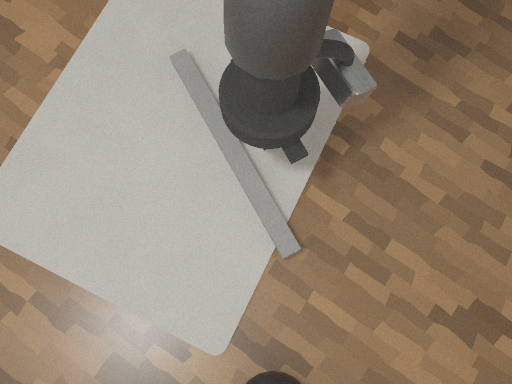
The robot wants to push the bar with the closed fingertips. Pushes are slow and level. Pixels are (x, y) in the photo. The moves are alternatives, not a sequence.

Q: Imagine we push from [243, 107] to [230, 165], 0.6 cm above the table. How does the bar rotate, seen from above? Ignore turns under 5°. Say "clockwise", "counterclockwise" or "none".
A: none

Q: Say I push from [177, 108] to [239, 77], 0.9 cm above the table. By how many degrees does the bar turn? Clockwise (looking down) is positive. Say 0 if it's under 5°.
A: 24

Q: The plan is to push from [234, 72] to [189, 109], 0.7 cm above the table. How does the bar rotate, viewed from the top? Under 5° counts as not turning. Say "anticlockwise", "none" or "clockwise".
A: anticlockwise

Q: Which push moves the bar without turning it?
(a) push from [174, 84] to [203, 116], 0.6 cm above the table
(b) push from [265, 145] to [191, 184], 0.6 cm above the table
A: (a)

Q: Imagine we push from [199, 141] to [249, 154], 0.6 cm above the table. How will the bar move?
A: It slides along with almost no turn.

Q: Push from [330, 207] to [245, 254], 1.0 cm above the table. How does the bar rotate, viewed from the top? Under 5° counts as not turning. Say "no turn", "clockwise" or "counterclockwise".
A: clockwise

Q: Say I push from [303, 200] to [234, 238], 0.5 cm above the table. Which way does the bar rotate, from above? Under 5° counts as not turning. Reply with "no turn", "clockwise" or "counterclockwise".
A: clockwise

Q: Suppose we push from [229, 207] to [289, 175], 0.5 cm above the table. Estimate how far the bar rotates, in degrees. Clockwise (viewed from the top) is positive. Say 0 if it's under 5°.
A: -23
